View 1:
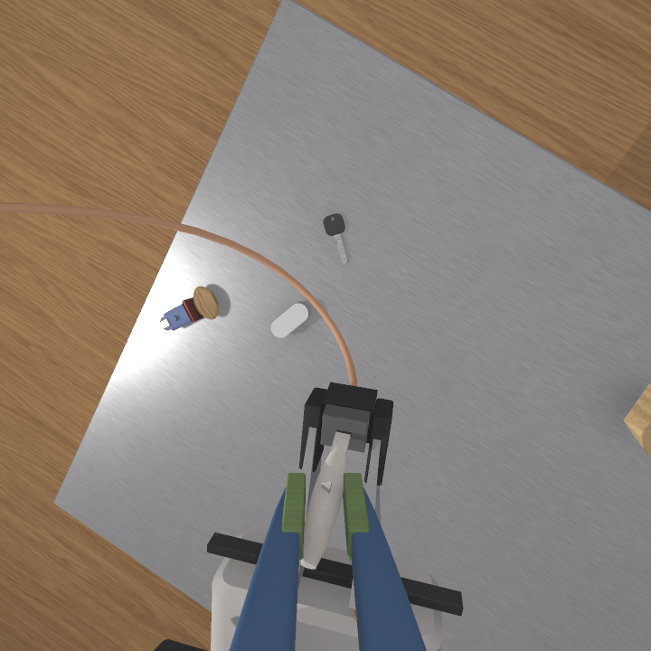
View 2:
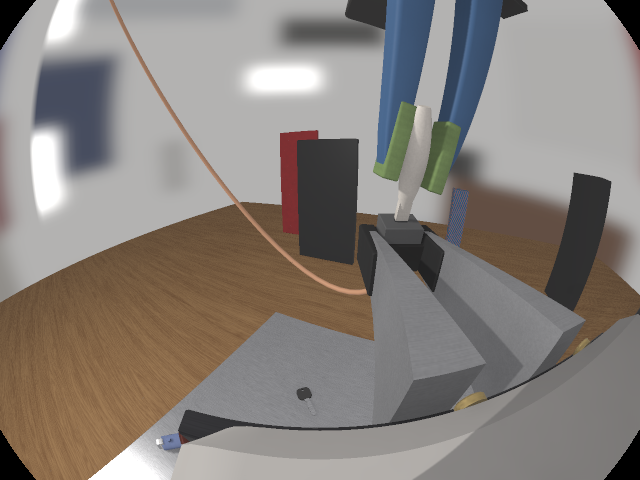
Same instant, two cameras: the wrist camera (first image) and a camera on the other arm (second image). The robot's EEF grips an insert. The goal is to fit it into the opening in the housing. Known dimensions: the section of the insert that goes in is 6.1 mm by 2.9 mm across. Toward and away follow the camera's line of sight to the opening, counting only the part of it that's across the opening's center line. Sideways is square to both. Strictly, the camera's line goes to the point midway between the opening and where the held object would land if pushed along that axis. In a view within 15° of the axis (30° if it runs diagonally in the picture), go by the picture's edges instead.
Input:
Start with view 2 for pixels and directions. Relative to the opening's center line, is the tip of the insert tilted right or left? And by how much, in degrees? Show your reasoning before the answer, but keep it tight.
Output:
Tip at (400, 219)
50 mm back along its center line: (423, 113)
If it were straight, that would be at (414, 109)
The difference has a component of 8.3 px right
At about 2.61 px/mm, that's 8.3 / 2.61 = 3.2 mm
Its rear end leans asin(3.2 / 50) = 4° that way, so its tip points left
Final answer: left, 4°
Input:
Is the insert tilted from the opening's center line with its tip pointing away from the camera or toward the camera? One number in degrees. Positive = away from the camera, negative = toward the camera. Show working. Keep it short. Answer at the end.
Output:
If it were straight, the insert would be seen about 65° from end-on
It's seen about 52° from end-on
Its rear end leans 65 - 52 = 13° toward the camera, so its tip points away from the camera
Final answer: 13
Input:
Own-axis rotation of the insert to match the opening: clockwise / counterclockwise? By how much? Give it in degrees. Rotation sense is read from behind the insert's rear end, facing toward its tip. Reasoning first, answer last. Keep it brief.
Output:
Across its tip, its midline runs from (394, 219) to (406, 219)
Matched to the opening, that would run from (394, 219) to (406, 219)
So it's rolled about 0°
Final answer: 0°
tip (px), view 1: (343, 435)
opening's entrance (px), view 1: (343, 434)
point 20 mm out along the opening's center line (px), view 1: (334, 467)
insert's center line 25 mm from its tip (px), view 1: (328, 488)
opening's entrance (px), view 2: (400, 220)
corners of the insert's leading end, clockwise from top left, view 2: (394, 217), (406, 217), (407, 221), (395, 221)
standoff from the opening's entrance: 0.7 mm
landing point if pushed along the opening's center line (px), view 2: (400, 220)
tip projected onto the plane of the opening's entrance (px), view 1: (343, 434)
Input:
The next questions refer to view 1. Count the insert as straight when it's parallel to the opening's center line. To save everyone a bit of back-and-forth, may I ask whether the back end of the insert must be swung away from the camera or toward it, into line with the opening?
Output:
Toward
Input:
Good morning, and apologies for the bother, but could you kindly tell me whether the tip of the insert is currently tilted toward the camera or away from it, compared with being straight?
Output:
Toward
